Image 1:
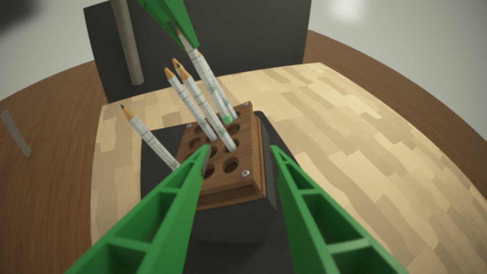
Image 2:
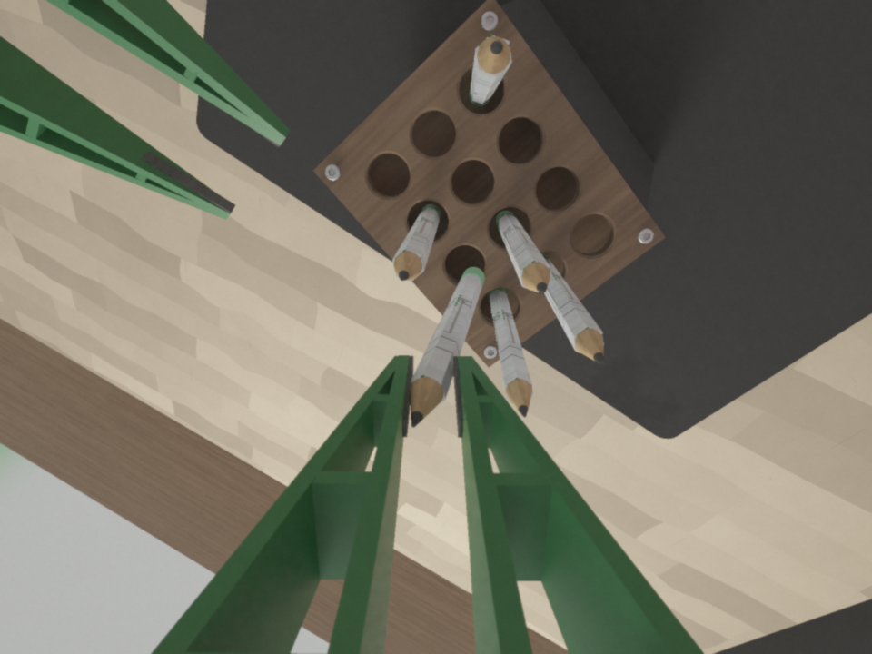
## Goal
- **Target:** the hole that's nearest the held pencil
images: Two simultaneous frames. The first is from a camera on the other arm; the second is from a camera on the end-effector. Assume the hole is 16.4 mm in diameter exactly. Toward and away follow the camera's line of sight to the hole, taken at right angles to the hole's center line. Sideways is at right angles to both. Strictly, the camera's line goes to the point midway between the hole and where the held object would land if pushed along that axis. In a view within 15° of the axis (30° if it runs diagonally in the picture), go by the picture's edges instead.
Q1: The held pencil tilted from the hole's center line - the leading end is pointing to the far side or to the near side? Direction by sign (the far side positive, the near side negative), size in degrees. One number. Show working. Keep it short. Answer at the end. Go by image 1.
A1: If it were straight, the held pencil would be seen about 58° from end-on
It's seen about 52° from end-on
Its tail end leans 58 - 52 = 6° to the near side, so its leading end points to the far side
Final answer: 6
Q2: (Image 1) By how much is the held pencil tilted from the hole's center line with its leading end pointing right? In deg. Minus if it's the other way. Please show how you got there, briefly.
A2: Leading end at (228, 122)
50 mm back along its center line: (207, 81)
If it were straight, that would be at (203, 81)
The difference has a component of 3.4 px right
At about 1.16 px/mm, that's 3.4 / 1.16 = 2.9 mm
Its tail end leans asin(2.9 / 50) = 3° that way, so its leading end points left
Final answer: -3
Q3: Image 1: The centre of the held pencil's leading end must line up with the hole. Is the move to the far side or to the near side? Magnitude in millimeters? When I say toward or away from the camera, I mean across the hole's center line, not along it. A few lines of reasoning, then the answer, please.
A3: Image 1: leading end at (228, 122), hole at (232, 129)
Image 2: leading end at (473, 277), hole at (464, 265)
Let g be the gap along the axis, d the offset away from image 1's camera, and s the offset to the right in image 1
s ≈ 1.0 mm
In image 1 it looks 7.9 mm out along the axis: 0.83 g + 0.56 d = 7.9
In image 2 it looks 3.4 mm across the axis (right is positive): 0.87 d - 0.48 s = 3.4
Solving: g = 6.5 mm, d = 4.5 mm
Final answer: near side, 4.5 mm
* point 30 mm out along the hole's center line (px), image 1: (217, 106)
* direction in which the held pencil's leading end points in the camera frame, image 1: [0.32, 0.67, 0.67]
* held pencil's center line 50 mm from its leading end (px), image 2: (456, 319)
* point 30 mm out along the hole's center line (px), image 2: (465, 285)
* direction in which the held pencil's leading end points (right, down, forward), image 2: [0.17, -0.34, 0.92]
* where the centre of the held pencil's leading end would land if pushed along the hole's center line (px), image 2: (473, 273)
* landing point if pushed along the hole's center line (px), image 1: (231, 126)
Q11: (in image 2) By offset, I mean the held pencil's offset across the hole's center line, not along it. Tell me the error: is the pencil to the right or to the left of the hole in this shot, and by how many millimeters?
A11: To the right, 3.5 millimeters
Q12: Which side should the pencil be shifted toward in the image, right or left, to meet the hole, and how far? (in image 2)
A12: Left, 3.5 mm
